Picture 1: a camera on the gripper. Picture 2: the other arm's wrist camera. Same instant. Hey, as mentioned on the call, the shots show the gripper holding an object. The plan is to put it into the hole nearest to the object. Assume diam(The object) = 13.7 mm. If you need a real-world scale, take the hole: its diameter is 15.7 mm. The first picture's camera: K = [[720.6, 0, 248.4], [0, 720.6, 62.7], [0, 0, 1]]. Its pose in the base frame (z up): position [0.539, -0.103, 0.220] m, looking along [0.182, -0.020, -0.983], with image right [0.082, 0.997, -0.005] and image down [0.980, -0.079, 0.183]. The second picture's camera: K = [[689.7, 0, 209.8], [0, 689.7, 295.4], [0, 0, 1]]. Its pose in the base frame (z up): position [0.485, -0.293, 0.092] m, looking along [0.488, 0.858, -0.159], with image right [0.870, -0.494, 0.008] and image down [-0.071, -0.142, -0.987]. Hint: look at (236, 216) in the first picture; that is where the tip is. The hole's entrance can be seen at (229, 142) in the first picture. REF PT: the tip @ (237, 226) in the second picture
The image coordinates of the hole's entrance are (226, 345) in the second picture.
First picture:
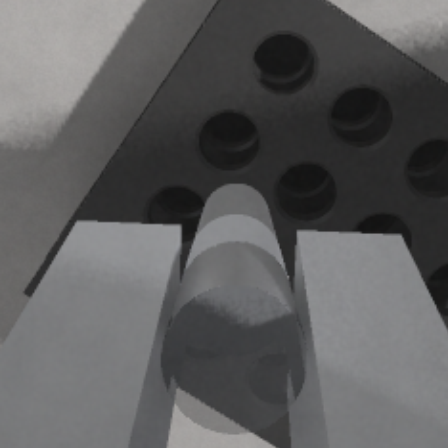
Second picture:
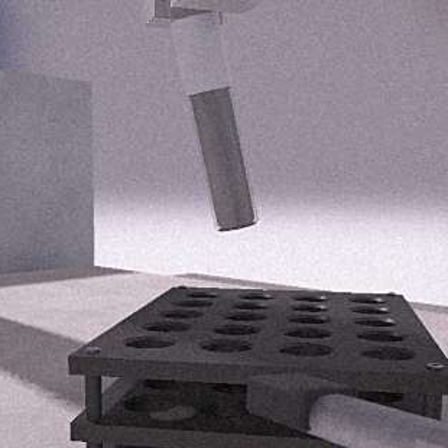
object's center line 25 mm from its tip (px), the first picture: (235, 239)
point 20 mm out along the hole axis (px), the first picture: (226, 168)
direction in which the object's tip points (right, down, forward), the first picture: [-0.02, 0.05, 1.00]
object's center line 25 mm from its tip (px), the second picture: (220, 145)
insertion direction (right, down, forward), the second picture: [-0.01, 0.99, 0.16]
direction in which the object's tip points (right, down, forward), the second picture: [0.21, 0.95, 0.23]
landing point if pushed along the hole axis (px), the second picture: (235, 342)
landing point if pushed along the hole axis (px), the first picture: (239, 160)
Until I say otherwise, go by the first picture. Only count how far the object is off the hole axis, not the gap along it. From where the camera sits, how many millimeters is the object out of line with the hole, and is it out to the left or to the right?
2.9 mm, to the right
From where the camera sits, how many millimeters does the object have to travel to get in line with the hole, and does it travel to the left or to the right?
2.9 mm, to the left
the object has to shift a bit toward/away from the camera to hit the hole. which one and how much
toward, 4.4 mm
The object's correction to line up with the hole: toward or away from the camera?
Toward
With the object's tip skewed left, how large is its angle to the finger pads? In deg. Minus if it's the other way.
1
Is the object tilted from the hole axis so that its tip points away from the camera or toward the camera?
away
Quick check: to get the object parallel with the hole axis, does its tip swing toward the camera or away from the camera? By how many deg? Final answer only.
toward, 13 degrees
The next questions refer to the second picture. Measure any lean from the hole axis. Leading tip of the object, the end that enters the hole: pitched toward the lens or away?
Away
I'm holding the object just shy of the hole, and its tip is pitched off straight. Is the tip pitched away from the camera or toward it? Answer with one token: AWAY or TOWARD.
AWAY
